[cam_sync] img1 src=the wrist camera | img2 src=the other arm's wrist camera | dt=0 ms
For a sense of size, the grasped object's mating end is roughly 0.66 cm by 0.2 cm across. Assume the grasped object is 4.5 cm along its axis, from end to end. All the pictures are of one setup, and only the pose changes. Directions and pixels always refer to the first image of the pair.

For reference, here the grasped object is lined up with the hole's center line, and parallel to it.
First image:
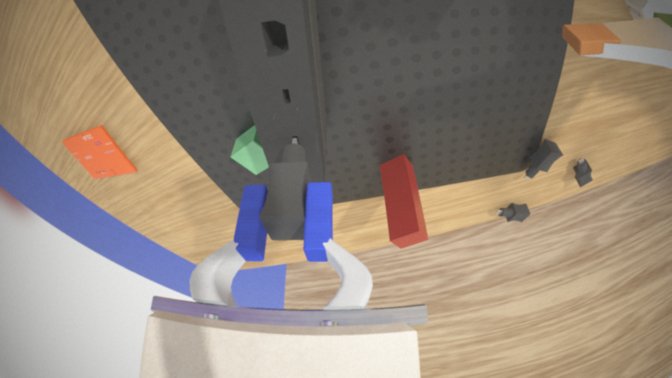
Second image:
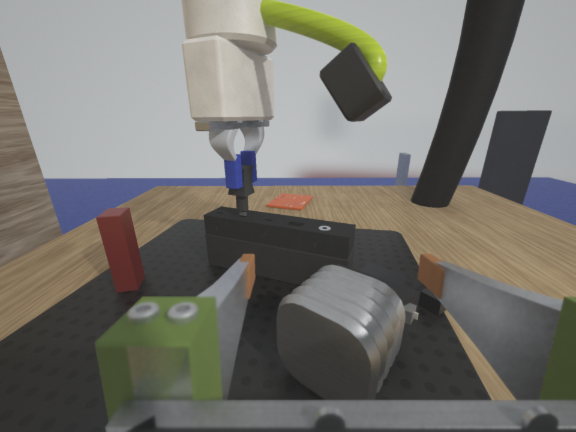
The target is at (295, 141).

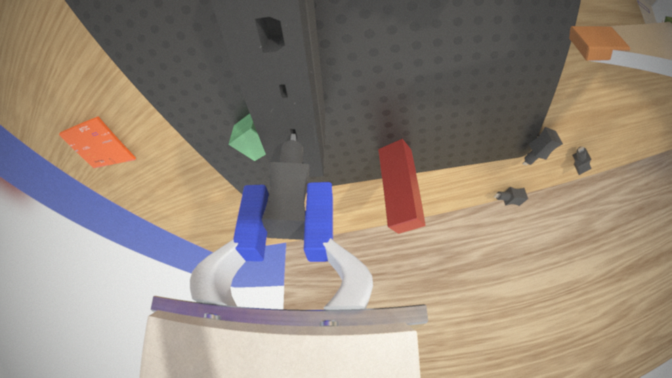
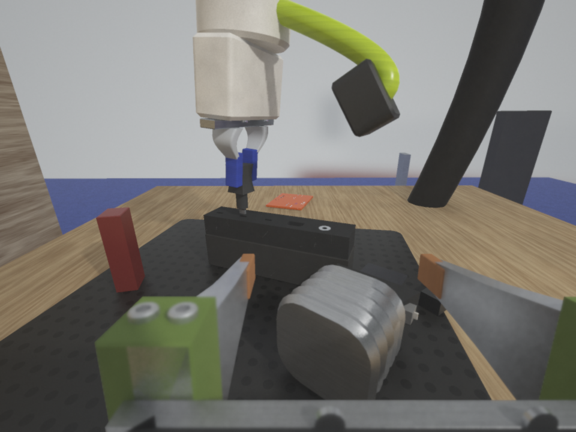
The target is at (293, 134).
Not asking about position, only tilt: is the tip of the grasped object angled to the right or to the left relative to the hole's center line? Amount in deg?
0°
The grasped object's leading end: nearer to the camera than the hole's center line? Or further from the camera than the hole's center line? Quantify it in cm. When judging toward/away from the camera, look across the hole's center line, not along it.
0.01 cm nearer
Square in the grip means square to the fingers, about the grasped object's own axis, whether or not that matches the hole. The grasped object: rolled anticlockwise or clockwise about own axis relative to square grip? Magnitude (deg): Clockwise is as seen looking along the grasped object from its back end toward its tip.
10° clockwise
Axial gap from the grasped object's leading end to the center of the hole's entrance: 0.28 cm

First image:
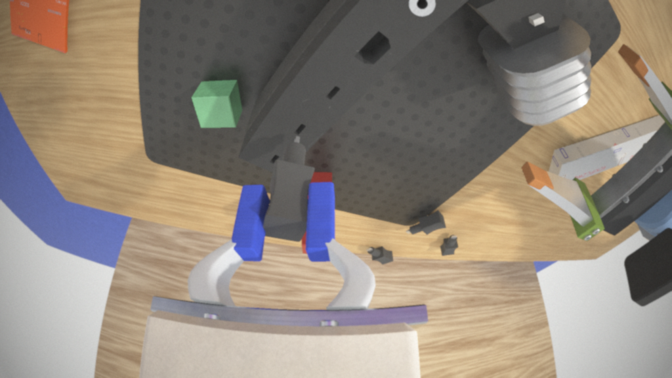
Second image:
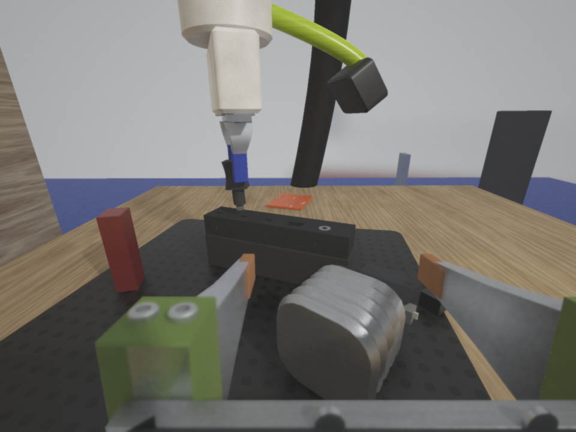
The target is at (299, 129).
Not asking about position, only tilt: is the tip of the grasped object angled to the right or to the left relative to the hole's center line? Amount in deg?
1° right
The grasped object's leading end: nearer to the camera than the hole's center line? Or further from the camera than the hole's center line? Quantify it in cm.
0.20 cm further
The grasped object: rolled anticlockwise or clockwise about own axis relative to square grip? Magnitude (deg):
21° clockwise
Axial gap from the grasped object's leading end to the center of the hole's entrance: 0.60 cm

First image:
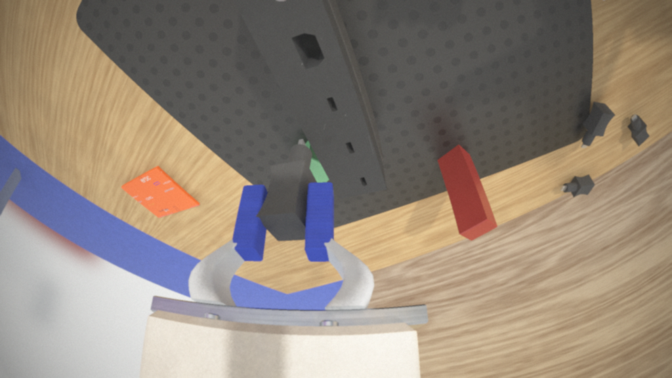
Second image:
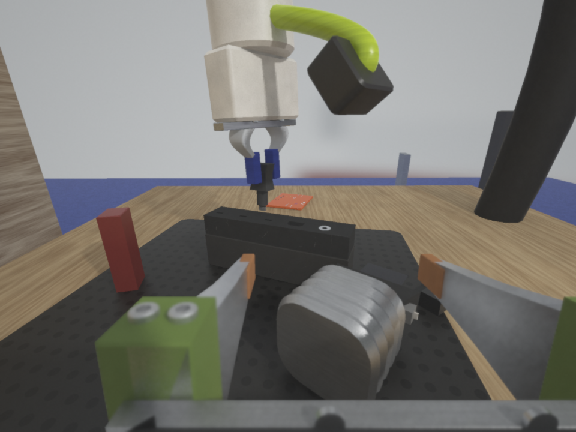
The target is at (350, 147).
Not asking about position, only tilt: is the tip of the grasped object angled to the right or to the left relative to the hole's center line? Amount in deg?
4° right
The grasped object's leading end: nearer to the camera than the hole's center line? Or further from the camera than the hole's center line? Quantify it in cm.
0.16 cm nearer
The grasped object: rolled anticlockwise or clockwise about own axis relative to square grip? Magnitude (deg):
14° anticlockwise
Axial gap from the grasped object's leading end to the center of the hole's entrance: 0.05 cm

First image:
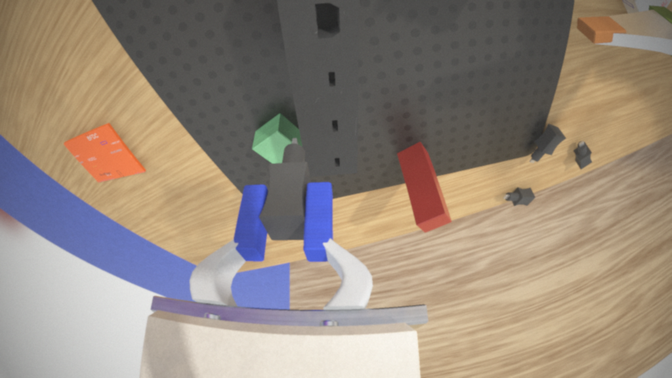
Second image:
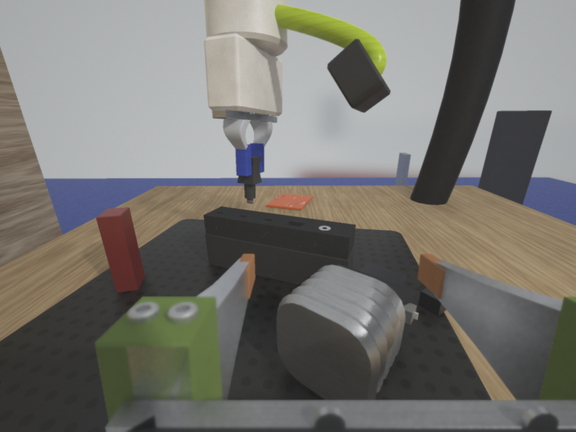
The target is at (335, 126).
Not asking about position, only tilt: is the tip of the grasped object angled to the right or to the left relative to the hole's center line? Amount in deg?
3° right
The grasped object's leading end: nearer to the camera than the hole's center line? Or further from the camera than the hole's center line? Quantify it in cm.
0.45 cm further
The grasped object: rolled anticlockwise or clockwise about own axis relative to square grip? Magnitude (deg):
0°
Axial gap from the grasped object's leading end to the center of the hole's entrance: 0.63 cm

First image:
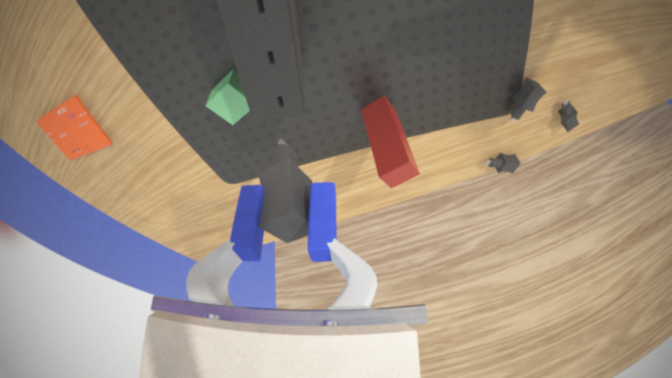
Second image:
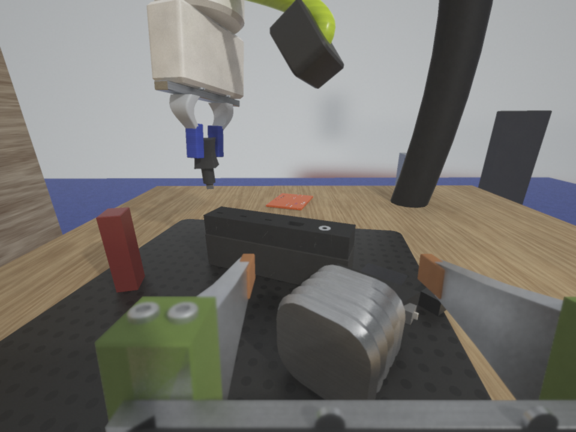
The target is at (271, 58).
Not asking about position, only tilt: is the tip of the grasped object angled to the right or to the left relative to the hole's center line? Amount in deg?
3° left
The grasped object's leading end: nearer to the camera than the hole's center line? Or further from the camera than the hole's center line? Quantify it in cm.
3.19 cm further
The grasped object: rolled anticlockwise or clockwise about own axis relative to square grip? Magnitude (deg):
23° anticlockwise
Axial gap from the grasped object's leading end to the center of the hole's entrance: 2.33 cm
